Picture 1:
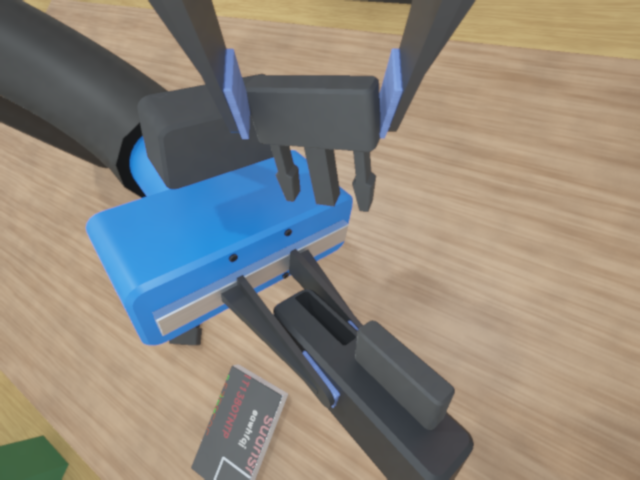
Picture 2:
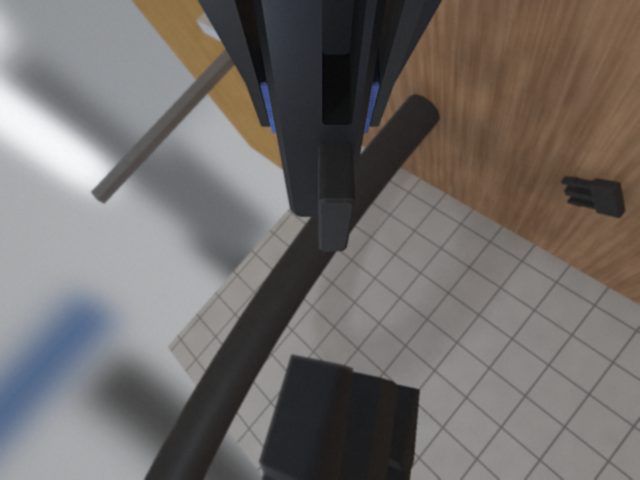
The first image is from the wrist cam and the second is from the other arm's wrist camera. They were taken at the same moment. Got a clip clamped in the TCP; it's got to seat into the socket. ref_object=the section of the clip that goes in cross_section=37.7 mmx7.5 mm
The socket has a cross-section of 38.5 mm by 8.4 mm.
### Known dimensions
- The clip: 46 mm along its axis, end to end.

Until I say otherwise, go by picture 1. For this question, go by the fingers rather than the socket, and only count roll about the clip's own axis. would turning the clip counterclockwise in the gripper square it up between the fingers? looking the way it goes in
yes
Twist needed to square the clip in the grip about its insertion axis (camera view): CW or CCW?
CCW
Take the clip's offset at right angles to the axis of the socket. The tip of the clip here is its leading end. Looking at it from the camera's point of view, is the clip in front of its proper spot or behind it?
behind
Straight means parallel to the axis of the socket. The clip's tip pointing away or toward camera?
away
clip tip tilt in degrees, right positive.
8.7
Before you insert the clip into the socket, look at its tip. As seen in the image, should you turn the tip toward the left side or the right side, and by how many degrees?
The left side, 8.7 degrees
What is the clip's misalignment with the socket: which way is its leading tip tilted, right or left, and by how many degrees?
Right, 8.7 degrees
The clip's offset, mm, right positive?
1.1 mm
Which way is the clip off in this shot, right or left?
It's off to the right.
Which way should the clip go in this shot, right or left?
It should go left.
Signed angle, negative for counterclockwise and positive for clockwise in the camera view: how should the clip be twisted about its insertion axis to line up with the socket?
29.3°
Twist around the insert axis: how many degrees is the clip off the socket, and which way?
29.3°, counterclockwise
